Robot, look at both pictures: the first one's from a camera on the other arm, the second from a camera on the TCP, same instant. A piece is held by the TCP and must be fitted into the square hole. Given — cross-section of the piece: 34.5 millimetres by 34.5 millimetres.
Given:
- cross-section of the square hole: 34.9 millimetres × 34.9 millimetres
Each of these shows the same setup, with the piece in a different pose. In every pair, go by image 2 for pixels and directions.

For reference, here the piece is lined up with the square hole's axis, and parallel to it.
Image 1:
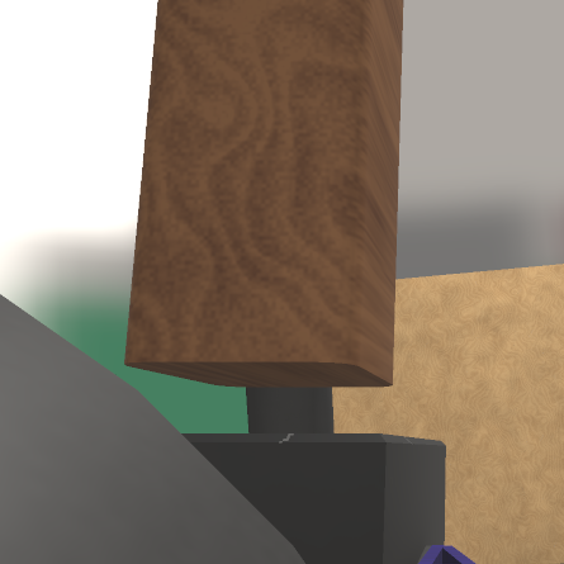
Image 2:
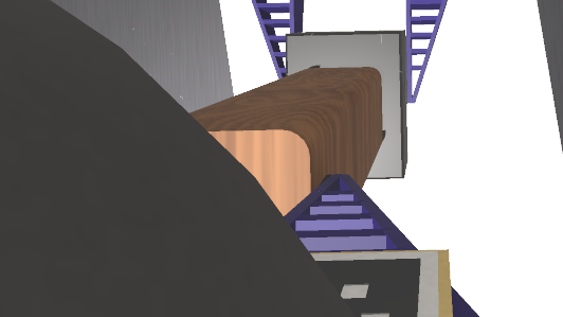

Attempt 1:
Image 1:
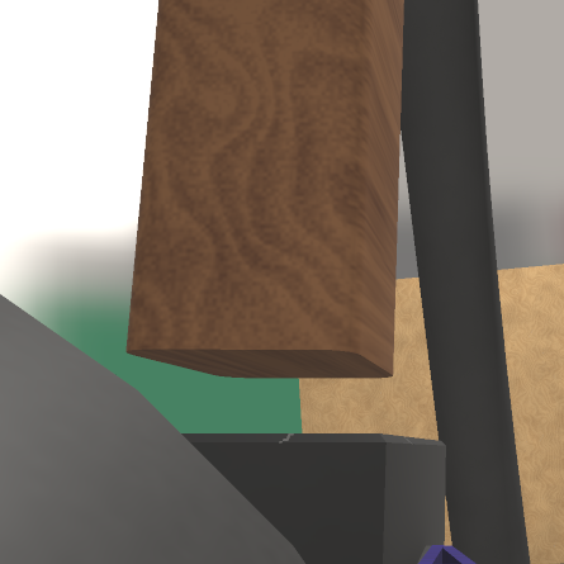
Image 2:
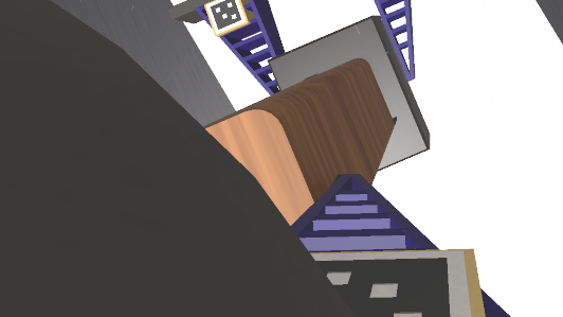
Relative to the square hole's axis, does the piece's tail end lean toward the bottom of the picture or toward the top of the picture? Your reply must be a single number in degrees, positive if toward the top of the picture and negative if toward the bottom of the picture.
0
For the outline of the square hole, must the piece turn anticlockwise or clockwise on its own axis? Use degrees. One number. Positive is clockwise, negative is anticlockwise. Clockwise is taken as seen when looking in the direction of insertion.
0
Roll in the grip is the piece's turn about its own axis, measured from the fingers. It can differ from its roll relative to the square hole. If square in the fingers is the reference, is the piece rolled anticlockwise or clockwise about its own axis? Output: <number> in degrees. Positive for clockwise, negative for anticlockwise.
-22
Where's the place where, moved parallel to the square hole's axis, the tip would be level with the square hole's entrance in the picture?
[348, 104]

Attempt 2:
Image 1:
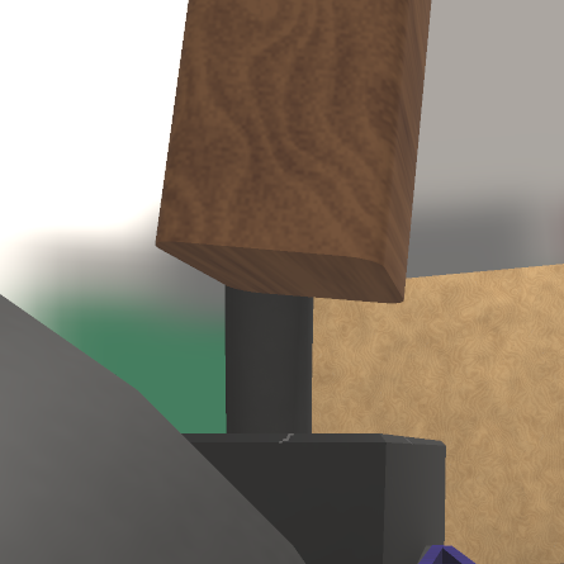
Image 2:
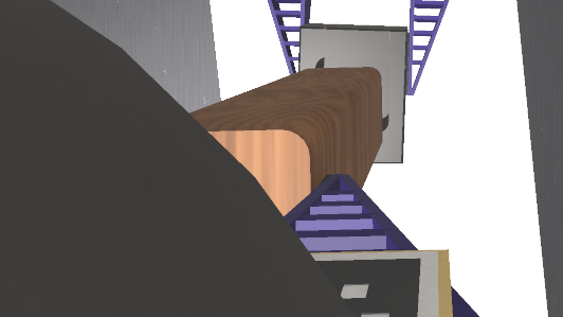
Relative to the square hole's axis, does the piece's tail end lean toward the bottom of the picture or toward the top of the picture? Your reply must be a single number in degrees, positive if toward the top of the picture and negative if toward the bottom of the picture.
+2
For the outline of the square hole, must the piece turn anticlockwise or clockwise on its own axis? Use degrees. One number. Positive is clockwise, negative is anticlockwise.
+3
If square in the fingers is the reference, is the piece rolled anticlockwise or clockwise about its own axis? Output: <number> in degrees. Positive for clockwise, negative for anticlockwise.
0
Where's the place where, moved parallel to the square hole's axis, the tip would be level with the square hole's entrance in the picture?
[347, 96]

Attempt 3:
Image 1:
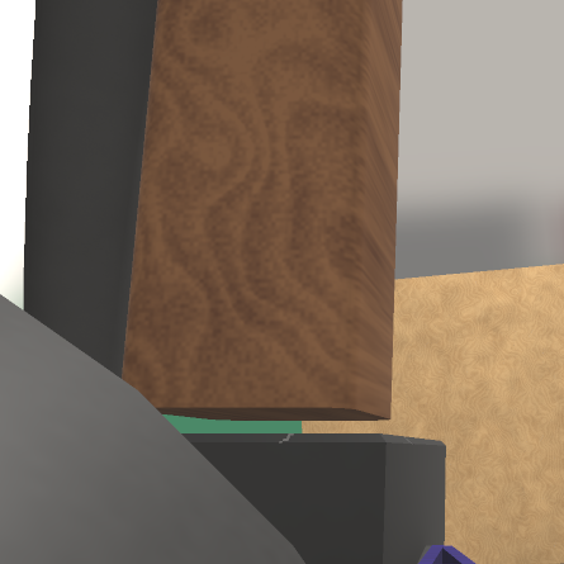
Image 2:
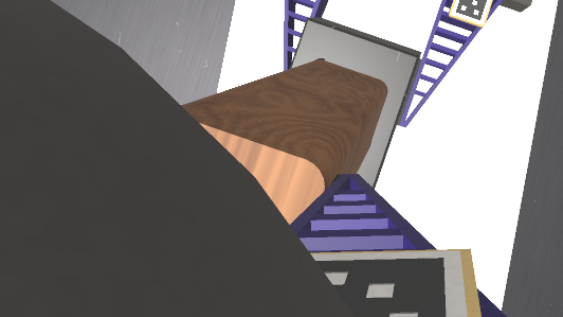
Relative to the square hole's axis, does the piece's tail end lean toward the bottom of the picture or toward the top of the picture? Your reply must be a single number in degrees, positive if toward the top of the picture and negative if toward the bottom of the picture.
0
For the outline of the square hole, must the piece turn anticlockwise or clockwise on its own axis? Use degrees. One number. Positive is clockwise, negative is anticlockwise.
0
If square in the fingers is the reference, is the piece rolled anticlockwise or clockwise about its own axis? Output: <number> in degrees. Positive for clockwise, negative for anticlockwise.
+20
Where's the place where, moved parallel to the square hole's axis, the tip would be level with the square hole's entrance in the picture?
[339, 108]

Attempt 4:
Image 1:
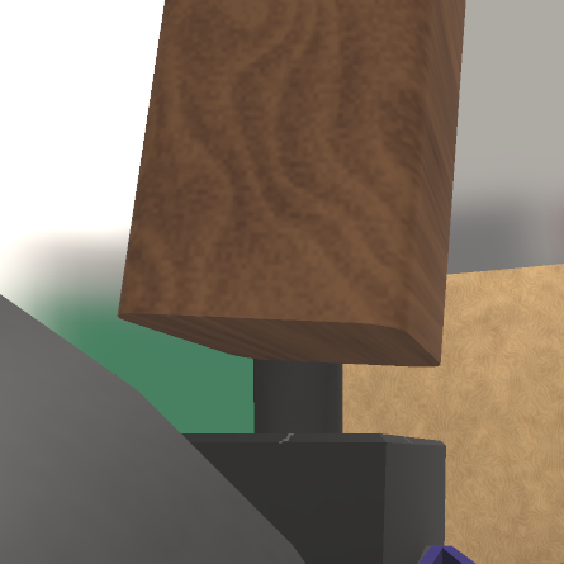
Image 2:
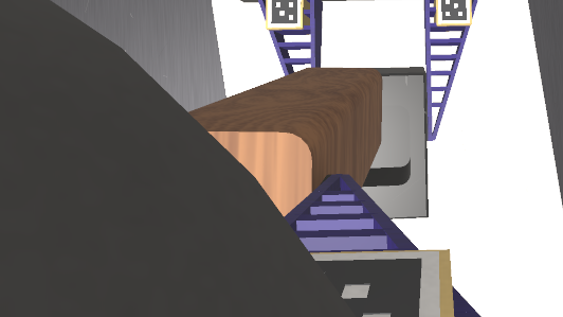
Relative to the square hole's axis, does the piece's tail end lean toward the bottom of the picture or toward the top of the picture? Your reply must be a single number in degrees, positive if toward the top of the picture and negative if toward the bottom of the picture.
0
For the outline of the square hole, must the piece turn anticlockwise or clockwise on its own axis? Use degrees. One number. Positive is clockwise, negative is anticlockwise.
-2
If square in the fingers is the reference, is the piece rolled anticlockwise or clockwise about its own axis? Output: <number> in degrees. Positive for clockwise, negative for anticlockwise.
+2
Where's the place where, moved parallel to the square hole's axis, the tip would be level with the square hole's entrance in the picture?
[344, 104]
